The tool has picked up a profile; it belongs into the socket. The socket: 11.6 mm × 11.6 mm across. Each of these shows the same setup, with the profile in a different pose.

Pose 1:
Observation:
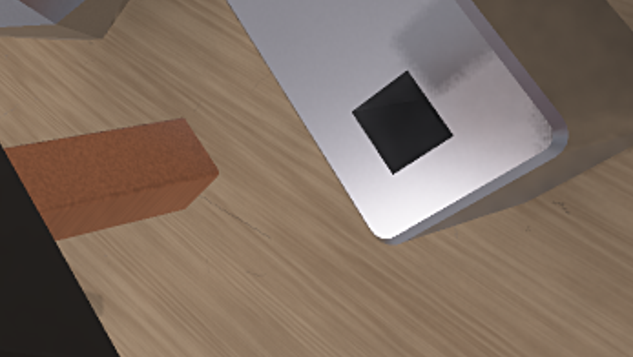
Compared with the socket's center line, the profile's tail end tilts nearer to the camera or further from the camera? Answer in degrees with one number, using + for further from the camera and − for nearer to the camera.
1
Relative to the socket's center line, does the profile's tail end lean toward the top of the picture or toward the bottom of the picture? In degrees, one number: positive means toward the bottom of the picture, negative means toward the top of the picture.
0
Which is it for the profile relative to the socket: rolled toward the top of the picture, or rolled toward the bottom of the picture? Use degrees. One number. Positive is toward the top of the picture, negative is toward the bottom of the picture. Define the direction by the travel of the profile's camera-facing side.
5
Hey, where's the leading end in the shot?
(182, 164)
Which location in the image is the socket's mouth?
(400, 123)

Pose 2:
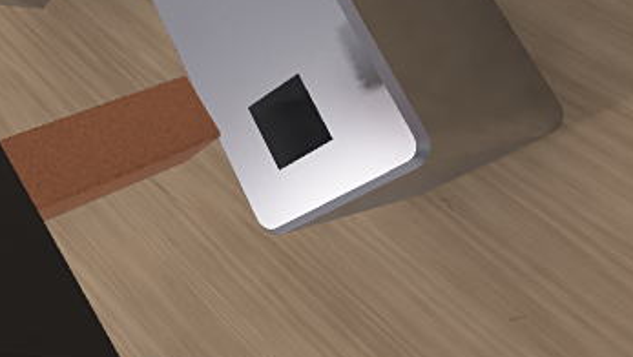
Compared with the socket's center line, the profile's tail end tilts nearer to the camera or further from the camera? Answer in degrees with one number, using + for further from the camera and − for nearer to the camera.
2
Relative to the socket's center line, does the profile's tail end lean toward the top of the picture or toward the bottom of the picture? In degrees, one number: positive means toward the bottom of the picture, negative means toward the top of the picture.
9
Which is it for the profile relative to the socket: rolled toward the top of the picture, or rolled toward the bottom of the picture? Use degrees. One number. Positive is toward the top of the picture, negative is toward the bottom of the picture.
1
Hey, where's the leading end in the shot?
(183, 120)
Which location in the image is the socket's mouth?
(288, 122)

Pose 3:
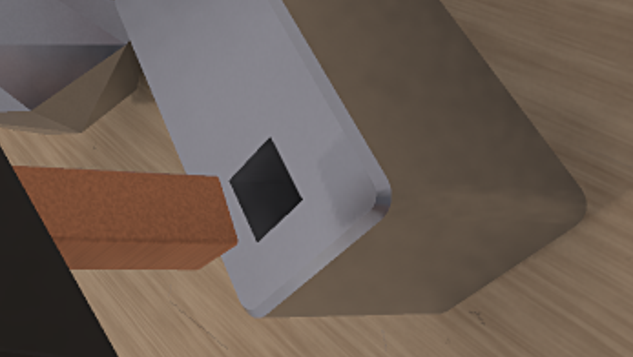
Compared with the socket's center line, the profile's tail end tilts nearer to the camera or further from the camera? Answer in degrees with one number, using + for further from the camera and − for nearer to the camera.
0
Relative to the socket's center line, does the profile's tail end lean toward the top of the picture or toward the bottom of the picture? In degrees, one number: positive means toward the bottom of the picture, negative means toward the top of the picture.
0
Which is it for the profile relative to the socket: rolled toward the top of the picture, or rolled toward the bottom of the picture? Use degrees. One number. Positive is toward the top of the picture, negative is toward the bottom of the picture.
-9
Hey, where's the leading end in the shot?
(206, 223)
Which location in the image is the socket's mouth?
(263, 189)

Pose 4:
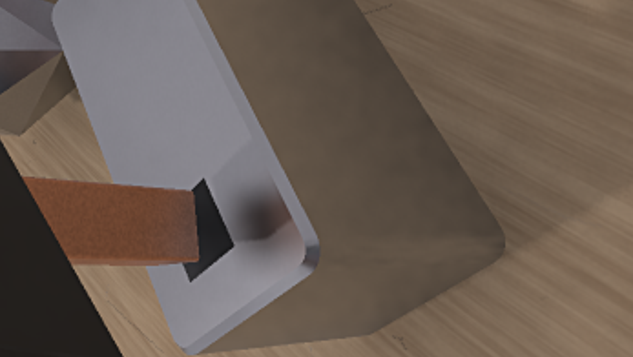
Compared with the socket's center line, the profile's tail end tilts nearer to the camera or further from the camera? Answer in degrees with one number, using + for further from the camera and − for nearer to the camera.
-7
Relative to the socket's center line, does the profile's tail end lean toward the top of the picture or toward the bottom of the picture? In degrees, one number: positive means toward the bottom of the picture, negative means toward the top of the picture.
-3
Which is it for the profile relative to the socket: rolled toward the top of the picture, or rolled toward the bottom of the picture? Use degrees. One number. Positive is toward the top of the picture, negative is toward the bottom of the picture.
-23
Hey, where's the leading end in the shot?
(170, 228)
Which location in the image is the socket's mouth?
(197, 230)

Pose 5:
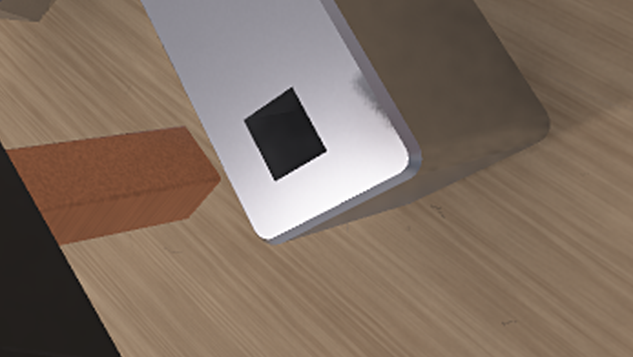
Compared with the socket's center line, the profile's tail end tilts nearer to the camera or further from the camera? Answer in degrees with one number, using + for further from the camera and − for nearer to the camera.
2
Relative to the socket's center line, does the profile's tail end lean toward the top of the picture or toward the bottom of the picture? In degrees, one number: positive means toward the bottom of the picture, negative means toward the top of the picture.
-2
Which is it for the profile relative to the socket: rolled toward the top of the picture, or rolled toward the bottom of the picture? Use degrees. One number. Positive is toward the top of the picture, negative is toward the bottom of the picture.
13
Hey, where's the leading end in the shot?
(184, 172)
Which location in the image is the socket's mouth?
(283, 135)

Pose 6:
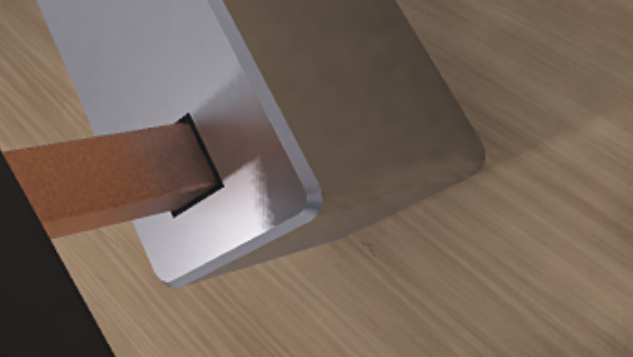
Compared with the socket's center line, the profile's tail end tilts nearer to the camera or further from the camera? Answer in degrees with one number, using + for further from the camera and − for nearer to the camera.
0
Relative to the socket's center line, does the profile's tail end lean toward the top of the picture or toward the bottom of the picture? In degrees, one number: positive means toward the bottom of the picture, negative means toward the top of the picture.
0
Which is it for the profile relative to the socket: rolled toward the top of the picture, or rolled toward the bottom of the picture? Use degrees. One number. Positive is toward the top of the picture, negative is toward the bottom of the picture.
0
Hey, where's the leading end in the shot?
(180, 166)
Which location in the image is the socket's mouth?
(181, 166)

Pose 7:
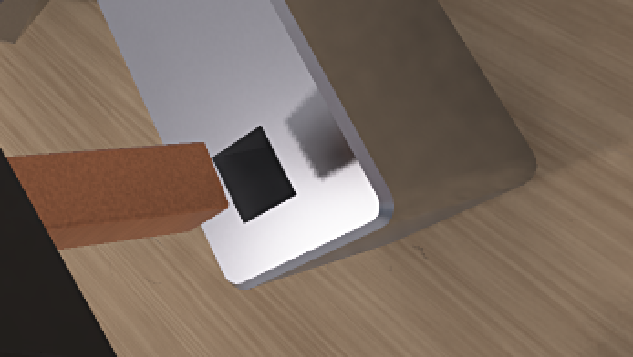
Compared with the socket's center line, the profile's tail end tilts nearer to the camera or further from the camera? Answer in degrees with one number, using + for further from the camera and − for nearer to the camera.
4
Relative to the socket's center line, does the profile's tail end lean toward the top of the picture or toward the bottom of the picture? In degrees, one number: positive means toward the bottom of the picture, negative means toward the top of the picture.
-5
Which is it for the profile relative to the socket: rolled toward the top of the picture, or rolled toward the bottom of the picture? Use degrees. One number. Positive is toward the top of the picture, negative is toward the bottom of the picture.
0
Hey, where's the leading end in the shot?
(194, 187)
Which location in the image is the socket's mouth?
(252, 175)

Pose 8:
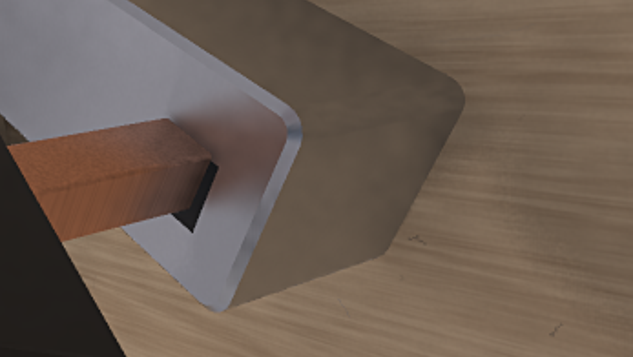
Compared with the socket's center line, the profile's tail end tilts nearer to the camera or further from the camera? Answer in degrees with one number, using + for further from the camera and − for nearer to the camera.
-1
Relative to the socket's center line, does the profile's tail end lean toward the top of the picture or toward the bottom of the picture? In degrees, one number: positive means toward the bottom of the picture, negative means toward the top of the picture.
1
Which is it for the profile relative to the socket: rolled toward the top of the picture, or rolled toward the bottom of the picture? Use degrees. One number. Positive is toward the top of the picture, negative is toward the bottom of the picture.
-2
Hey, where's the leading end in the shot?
(176, 163)
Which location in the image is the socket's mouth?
(177, 177)
